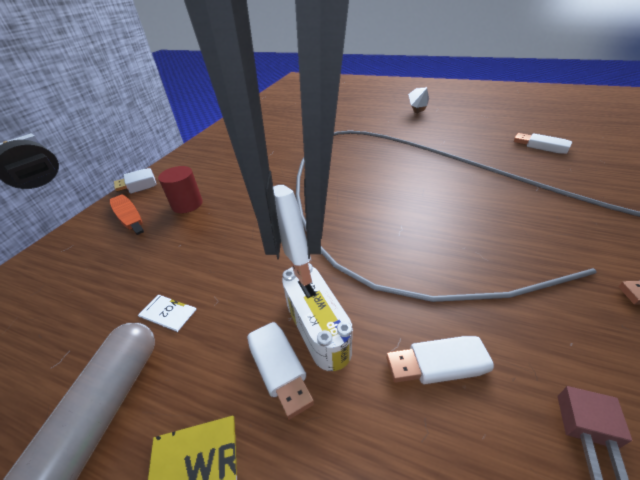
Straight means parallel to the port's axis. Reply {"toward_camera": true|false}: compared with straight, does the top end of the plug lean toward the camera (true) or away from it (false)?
{"toward_camera": false}
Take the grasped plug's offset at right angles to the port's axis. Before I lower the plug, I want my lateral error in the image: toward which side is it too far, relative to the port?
The left.
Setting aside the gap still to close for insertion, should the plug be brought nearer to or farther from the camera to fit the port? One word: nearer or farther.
farther
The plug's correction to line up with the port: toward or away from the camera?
Away
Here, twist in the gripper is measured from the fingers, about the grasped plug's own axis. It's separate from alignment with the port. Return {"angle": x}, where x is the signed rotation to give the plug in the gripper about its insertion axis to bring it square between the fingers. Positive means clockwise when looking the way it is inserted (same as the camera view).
{"angle": 26}
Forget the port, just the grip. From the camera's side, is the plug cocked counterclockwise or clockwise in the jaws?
counterclockwise
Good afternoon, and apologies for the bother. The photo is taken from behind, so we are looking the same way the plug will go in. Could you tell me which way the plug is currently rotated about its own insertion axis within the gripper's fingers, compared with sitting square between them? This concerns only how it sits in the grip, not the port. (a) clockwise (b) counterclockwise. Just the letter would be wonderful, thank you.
b
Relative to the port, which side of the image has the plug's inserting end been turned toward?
Right
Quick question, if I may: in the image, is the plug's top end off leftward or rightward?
It is off 6° leftward.
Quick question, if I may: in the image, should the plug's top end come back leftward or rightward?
It should come back 6° rightward.
